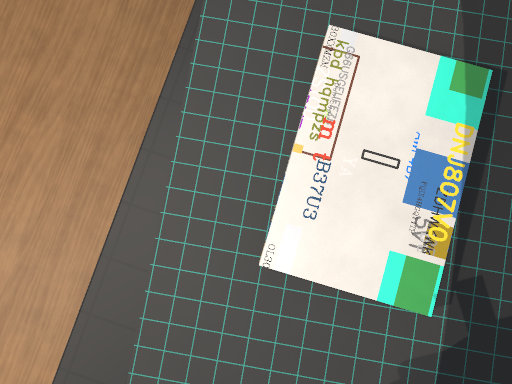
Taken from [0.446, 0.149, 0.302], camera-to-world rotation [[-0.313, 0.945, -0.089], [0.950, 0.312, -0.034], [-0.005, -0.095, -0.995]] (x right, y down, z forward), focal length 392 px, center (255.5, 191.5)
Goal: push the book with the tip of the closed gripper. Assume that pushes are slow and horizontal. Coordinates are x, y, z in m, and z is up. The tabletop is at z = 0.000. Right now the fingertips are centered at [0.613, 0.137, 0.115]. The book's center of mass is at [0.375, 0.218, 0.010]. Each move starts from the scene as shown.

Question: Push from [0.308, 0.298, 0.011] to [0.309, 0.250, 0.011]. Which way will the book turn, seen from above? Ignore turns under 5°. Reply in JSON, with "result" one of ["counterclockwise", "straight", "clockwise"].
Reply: {"result": "counterclockwise"}

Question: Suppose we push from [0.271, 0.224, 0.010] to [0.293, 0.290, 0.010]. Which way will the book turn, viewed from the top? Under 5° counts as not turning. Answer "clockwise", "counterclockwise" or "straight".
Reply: clockwise

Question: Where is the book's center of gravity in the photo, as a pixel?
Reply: [374, 167]

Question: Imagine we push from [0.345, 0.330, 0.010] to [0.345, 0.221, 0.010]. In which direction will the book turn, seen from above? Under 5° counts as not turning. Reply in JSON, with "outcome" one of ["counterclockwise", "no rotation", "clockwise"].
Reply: {"outcome": "counterclockwise"}

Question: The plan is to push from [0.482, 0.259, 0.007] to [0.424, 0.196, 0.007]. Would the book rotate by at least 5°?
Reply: Yes

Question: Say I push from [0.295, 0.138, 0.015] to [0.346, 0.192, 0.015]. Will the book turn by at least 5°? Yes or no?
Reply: Yes
